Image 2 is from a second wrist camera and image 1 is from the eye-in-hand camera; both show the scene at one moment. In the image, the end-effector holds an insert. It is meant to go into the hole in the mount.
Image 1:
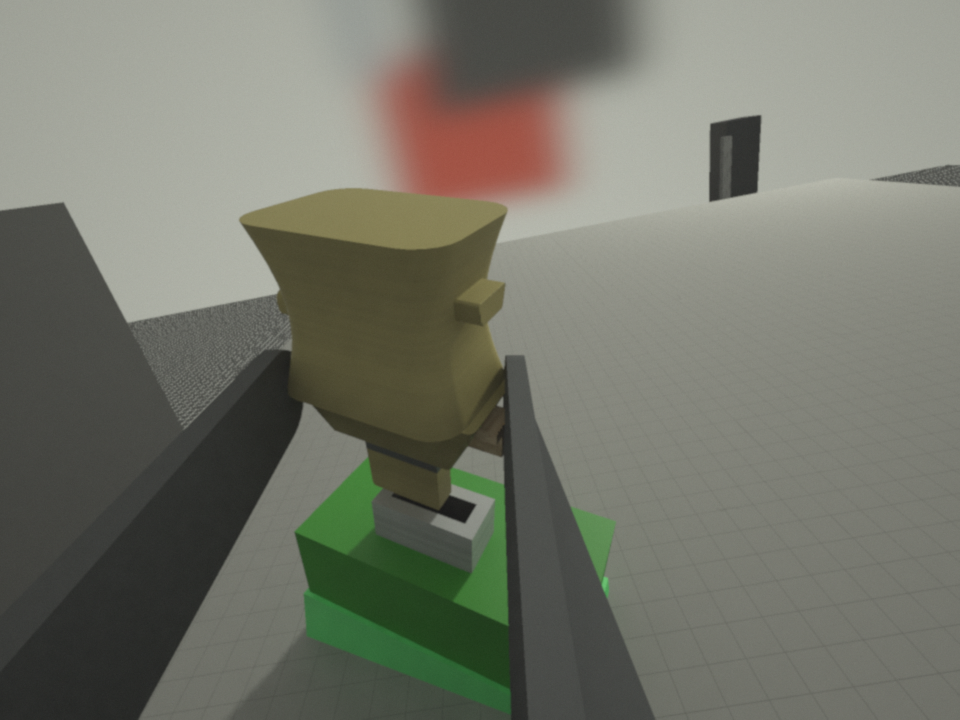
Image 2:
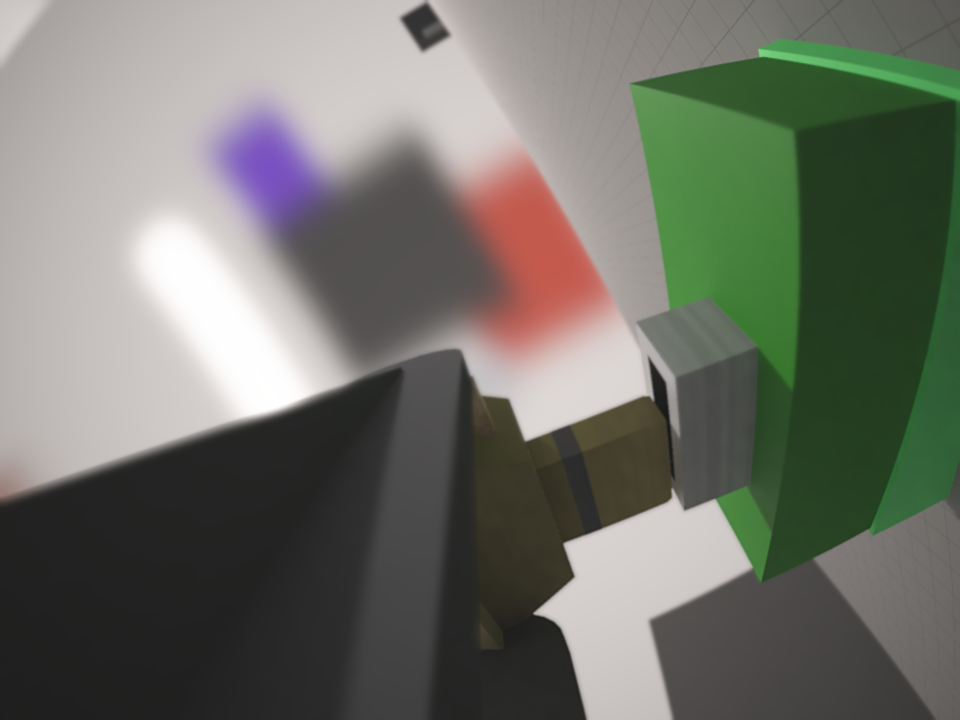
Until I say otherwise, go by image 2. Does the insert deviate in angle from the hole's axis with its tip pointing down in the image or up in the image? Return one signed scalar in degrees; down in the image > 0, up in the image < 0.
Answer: -2
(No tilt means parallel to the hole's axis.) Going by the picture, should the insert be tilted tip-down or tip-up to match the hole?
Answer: tip-down
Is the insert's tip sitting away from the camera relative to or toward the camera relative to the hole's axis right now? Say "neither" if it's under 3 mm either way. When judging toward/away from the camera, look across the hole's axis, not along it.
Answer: away
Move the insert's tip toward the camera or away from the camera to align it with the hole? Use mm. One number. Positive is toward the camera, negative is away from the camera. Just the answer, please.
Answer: +5.1
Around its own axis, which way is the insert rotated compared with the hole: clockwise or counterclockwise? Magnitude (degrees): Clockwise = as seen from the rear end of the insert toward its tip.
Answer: clockwise, 2°
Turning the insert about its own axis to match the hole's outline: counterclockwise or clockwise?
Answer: counterclockwise
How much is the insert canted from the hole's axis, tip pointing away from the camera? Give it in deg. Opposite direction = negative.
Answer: +1
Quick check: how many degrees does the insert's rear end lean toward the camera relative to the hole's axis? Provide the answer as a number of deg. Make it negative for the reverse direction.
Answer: +1
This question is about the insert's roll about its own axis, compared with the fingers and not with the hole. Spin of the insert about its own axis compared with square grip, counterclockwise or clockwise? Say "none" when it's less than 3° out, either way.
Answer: clockwise
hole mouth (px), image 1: (433, 500)
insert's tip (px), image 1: (412, 489)
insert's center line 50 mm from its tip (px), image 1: (389, 309)
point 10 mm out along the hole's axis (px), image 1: (432, 469)
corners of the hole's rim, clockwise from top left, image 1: (405, 479), (476, 504), (465, 524), (390, 496)
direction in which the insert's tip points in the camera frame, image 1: [0.01, 0.85, 0.52]
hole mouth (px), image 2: (663, 422)
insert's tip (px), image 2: (662, 450)
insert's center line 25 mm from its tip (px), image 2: (508, 509)
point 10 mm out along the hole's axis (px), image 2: (598, 445)
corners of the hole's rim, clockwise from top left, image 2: (647, 354), (666, 382), (675, 482), (660, 453)
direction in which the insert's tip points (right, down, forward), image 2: [0.94, -0.35, -0.04]
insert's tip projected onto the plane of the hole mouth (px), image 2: (664, 449)
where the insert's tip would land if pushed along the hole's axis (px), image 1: (412, 490)
